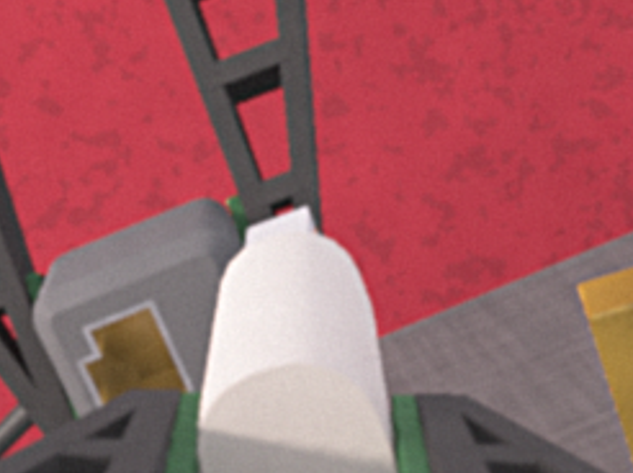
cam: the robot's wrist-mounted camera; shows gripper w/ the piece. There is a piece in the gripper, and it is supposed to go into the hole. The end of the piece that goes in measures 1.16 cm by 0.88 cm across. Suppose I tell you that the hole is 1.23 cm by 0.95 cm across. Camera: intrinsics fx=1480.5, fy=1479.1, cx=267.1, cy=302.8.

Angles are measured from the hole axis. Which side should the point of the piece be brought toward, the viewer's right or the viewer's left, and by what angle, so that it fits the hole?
The viewer's left, 2.9°

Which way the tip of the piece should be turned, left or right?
It should be turned to the left.

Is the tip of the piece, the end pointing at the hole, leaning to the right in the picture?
Yes

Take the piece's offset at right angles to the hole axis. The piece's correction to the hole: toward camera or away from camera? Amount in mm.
Away from camera, 13 mm.

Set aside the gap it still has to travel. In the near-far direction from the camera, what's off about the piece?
It's too near the camera.

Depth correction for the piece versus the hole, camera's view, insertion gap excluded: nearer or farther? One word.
farther

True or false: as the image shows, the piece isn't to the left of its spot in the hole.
True

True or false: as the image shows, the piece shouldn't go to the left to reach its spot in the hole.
False

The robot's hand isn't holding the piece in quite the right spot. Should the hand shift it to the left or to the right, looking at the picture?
It should shift it to the left.
